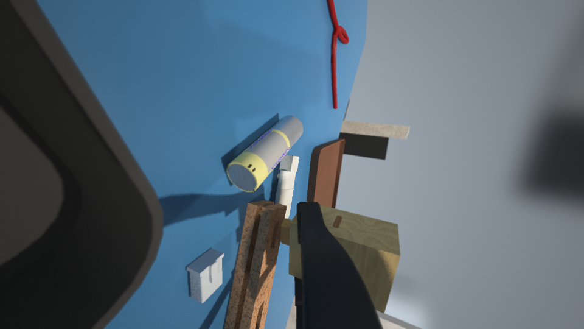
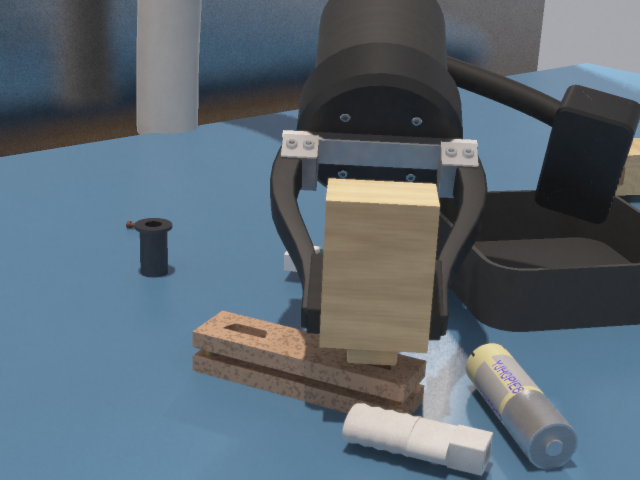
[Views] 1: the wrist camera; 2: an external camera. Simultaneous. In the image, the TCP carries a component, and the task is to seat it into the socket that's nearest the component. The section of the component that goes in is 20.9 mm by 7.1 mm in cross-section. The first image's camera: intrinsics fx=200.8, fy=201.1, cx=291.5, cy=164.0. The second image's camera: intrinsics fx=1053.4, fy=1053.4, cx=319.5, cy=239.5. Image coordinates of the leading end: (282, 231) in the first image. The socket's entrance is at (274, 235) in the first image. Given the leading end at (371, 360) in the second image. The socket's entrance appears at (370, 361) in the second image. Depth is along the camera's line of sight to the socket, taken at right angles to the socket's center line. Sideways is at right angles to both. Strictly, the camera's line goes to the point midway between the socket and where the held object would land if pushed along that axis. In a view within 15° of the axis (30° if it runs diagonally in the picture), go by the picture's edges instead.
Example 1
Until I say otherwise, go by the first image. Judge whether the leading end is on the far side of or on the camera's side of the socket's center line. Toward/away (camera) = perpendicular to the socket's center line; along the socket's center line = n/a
Far side
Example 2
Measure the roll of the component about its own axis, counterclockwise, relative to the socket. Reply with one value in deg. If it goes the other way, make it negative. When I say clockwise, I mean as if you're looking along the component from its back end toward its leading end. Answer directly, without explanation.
23.0
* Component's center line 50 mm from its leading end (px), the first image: (350, 253)
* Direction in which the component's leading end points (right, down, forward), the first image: [-0.91, -0.17, 0.37]
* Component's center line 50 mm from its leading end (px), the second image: (378, 249)
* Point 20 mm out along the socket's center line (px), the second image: (373, 318)
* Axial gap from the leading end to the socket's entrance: 3.5 mm
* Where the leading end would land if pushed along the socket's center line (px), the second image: (371, 368)
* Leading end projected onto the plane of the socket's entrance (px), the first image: (278, 230)
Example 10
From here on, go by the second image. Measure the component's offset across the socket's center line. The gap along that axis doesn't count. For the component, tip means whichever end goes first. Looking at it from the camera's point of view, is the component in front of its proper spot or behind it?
front
